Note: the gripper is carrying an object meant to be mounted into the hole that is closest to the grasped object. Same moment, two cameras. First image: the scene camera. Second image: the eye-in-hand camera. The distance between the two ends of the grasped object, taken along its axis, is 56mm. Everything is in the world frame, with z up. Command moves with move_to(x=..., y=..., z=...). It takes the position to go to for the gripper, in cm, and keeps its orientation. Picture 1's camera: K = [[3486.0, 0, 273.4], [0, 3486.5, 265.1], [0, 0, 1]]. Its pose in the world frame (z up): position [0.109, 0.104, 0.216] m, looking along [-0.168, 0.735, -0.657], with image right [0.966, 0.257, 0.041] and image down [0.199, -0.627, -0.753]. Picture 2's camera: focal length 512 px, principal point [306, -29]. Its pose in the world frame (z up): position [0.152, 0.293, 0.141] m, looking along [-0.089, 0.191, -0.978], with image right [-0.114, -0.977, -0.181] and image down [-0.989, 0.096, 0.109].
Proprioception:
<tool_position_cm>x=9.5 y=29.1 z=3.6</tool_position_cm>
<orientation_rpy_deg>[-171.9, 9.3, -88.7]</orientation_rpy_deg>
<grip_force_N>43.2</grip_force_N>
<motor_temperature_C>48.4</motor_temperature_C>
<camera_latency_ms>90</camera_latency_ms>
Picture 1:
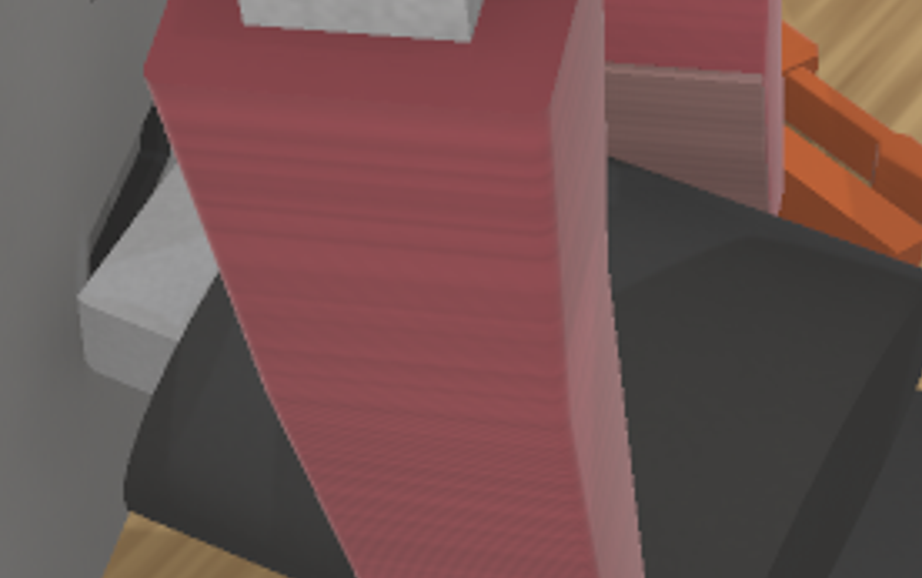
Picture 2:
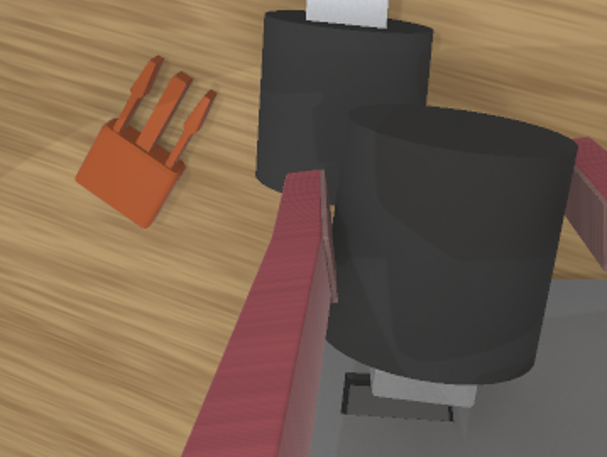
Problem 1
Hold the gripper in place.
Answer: move_to(x=9.5, y=29.1, z=3.6)

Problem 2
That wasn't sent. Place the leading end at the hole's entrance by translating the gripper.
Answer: move_to(x=9.2, y=29.6, z=3.6)
